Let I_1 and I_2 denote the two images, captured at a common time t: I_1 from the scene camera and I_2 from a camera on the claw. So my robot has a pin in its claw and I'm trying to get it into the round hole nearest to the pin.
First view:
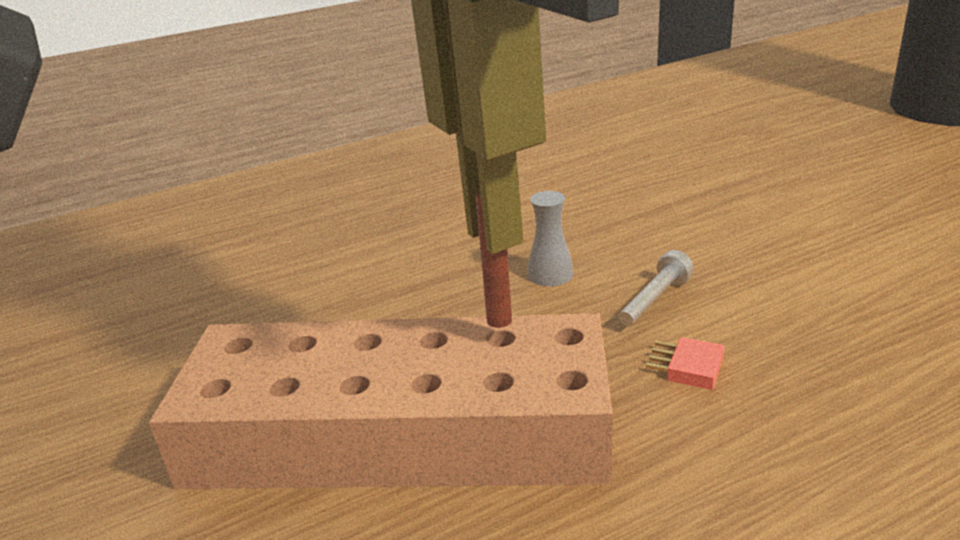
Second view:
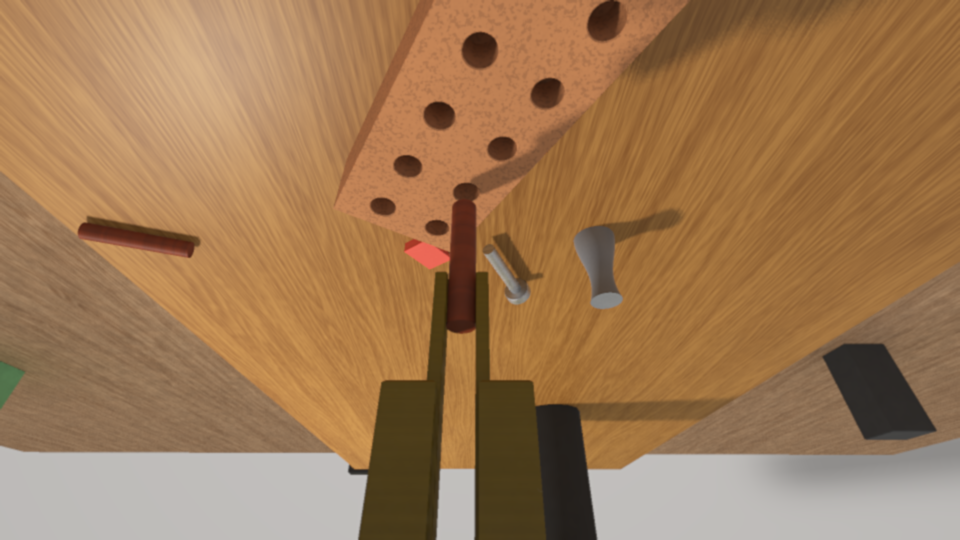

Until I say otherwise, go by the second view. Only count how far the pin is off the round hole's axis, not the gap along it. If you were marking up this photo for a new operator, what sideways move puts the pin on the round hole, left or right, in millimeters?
Right, 0.7 mm
